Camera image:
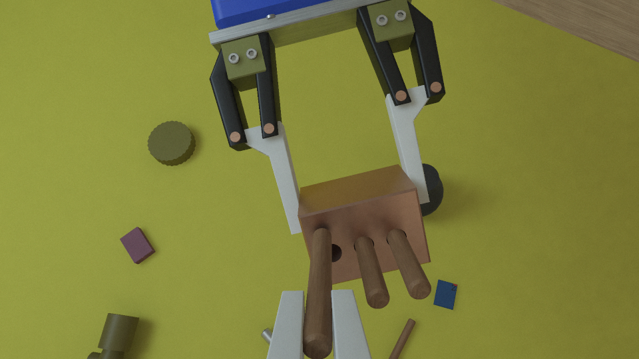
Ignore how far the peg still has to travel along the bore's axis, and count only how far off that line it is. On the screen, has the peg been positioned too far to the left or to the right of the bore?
It has been positioned too far to the left.

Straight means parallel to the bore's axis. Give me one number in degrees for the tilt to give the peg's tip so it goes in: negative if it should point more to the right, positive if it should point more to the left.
+2°

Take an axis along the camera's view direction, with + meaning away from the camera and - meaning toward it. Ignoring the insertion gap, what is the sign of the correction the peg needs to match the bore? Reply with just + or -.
+
